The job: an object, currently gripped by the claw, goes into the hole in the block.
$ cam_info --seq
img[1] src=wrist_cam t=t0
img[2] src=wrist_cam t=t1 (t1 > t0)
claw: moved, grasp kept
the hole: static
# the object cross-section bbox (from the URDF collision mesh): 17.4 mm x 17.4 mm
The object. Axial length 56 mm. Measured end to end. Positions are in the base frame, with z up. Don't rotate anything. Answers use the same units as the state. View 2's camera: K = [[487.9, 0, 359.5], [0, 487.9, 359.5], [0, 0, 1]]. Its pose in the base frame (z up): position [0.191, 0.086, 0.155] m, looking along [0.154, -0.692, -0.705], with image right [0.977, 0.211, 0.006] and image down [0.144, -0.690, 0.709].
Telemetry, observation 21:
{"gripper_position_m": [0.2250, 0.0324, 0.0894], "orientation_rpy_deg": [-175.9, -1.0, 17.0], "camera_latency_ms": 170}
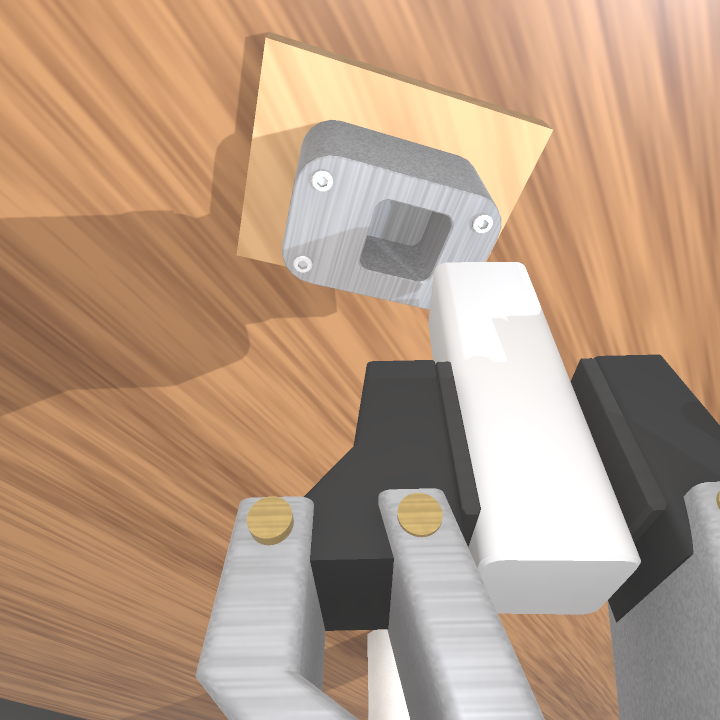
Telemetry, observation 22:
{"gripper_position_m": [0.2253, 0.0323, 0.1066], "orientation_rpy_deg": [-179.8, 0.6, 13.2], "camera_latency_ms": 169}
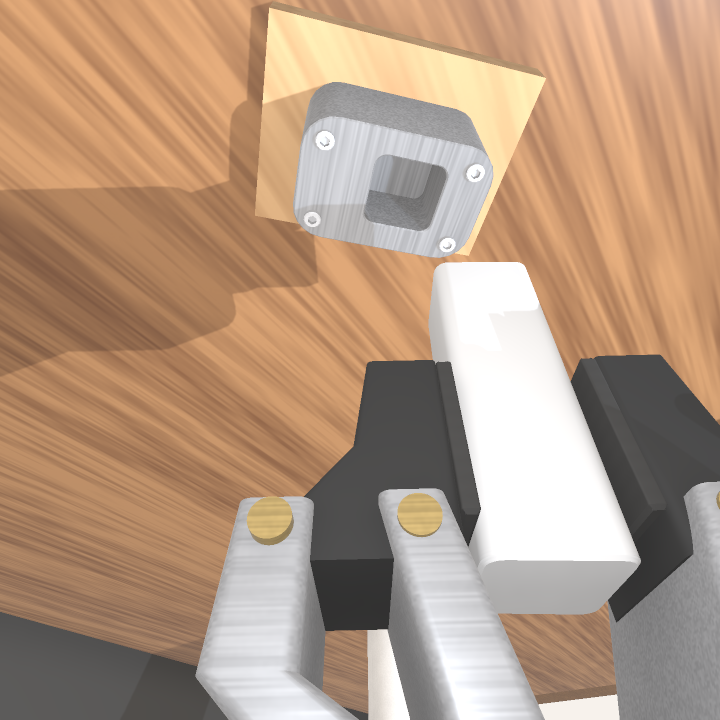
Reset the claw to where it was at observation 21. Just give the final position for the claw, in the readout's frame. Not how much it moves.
[0.2250, 0.0324, 0.0894]
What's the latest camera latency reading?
169 ms
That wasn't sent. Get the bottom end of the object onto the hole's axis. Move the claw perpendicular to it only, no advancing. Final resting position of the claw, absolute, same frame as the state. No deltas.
[0.2139, 0.0316, 0.1066]
